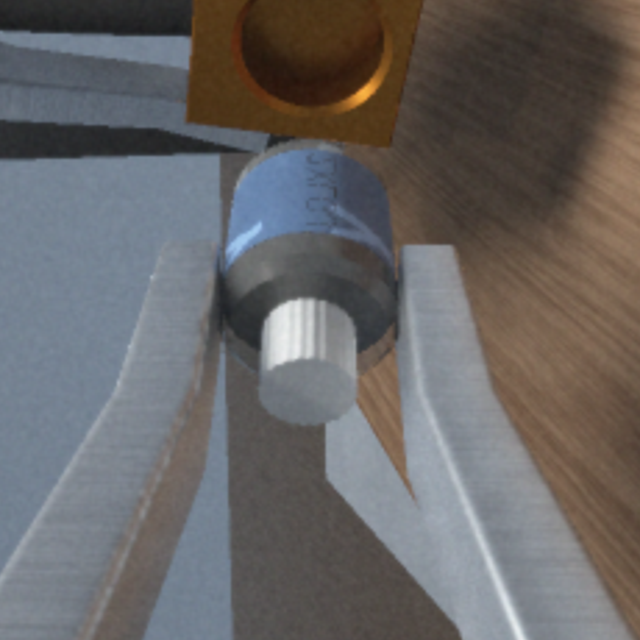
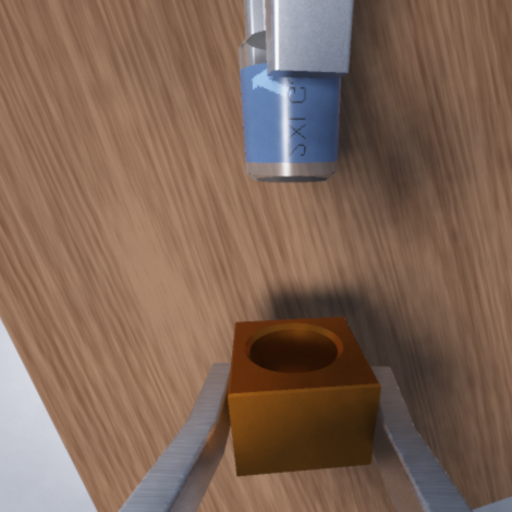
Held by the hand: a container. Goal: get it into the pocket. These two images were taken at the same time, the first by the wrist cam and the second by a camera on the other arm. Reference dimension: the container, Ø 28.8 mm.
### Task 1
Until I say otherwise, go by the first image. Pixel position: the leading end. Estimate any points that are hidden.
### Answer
[311, 198]
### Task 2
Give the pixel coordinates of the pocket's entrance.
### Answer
[312, 48]
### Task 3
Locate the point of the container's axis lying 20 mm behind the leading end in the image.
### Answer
[309, 268]
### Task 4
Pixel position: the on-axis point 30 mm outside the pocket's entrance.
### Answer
[310, 111]
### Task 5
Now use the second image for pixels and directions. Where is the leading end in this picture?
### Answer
[291, 179]
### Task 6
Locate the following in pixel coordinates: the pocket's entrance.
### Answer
[293, 345]
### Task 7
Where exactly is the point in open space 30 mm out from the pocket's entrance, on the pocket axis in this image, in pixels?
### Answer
[293, 273]
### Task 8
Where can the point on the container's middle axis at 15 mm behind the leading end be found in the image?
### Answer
[291, 125]
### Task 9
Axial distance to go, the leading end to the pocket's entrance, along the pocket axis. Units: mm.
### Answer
62 mm
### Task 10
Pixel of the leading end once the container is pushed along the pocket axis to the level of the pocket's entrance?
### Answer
[292, 344]
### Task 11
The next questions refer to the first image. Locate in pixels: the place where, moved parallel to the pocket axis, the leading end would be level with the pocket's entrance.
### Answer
[313, 47]
